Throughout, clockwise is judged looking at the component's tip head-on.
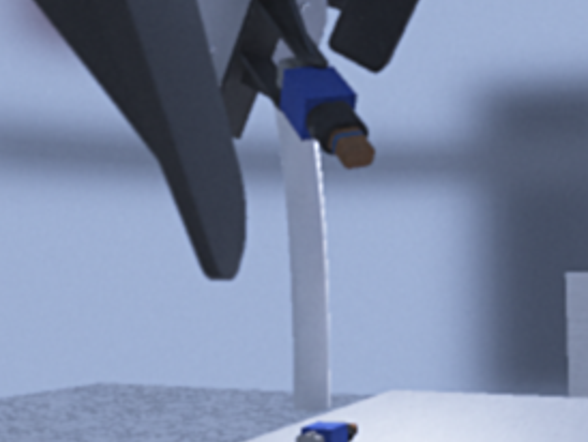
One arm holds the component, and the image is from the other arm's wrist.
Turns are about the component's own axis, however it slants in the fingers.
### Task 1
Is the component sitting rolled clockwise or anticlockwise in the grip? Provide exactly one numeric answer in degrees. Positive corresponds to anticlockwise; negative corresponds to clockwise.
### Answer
+16
